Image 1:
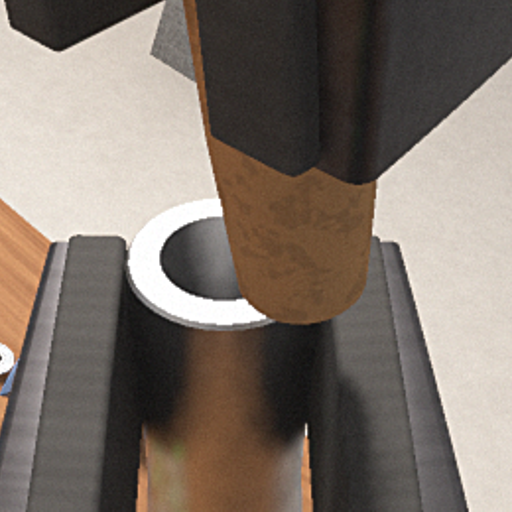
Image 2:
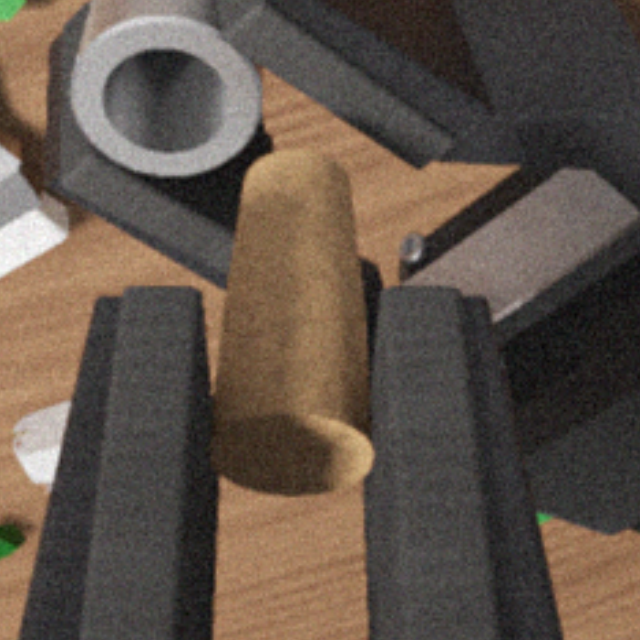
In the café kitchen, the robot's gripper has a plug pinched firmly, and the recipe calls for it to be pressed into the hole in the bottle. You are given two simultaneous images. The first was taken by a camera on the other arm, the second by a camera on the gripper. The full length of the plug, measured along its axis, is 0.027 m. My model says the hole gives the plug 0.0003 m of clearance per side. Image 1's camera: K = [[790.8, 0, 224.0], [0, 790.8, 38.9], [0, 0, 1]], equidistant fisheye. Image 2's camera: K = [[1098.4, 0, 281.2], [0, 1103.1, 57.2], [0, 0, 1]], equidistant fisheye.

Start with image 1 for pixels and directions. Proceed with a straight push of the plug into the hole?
No. Swing the plug's back end 6 degrees right and 3 degrees to the far side, pivoting on its tip. Move the plug 6.2 mm left and 10.6 mm to the far side. Then push it straight in.
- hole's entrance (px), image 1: [224, 255]
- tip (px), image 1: [302, 275]
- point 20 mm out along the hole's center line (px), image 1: [224, 53]
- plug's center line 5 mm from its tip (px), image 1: [299, 224]
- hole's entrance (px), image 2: [165, 102]
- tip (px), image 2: [297, 188]
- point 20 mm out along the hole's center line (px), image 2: [146, 253]
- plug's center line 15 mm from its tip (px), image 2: [293, 326]
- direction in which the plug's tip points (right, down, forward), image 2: [0.03, -0.62, 0.78]
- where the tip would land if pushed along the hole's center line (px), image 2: [295, 135]
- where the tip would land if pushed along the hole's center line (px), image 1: [296, 346]
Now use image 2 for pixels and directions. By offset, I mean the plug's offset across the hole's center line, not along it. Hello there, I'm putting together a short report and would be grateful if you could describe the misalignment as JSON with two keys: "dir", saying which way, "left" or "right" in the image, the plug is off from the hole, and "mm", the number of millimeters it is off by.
{"dir": "right", "mm": 12.0}
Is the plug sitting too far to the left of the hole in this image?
No
